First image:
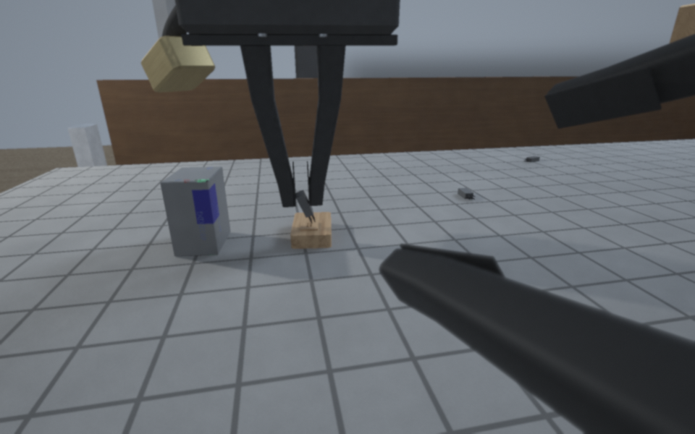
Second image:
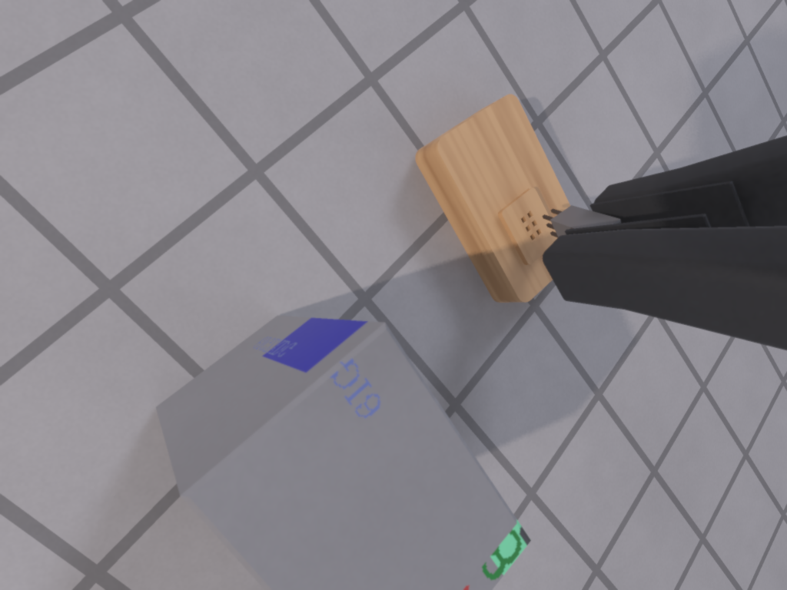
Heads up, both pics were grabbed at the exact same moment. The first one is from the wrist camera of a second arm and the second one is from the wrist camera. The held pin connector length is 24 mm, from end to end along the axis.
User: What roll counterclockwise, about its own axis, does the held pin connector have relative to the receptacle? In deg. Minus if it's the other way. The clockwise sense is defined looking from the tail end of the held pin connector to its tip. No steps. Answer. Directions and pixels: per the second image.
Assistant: 4

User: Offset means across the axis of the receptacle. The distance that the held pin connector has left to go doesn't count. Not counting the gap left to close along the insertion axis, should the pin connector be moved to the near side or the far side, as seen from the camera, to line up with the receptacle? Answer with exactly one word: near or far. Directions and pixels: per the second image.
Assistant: near

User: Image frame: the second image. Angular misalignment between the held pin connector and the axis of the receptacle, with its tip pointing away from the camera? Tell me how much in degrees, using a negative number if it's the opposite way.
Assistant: 16

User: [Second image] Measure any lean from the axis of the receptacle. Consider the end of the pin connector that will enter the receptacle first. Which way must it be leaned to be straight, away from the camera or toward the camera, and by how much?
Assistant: Toward the camera, 16°

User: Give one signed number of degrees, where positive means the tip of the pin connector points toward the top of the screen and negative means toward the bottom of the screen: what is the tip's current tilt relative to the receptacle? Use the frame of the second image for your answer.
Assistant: 17

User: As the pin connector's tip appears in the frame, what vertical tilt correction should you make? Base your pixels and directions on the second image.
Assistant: Tip tilted down
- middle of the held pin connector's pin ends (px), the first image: [313, 220]
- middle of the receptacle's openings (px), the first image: [309, 224]
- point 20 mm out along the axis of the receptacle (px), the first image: [308, 199]
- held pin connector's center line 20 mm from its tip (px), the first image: [302, 198]
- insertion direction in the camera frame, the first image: [0.00, 0.93, 0.36]
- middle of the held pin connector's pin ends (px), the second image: [551, 222]
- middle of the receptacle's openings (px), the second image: [531, 225]
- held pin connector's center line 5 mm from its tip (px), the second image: [563, 226]
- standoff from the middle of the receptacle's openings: 3.6 mm
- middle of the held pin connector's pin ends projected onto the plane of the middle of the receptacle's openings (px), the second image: [541, 224]
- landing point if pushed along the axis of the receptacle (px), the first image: [313, 225]
